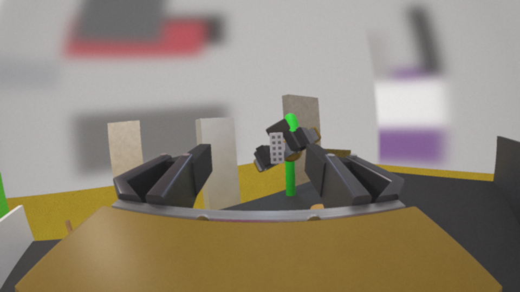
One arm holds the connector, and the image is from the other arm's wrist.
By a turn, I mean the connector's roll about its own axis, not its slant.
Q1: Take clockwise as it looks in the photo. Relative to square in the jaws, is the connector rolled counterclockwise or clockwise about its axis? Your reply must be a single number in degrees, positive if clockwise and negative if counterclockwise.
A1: +26

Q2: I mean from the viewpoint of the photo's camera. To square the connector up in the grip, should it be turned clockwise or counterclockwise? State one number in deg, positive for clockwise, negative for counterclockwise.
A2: -26

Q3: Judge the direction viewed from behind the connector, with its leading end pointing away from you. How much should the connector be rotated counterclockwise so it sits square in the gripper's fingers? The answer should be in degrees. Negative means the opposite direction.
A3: -26
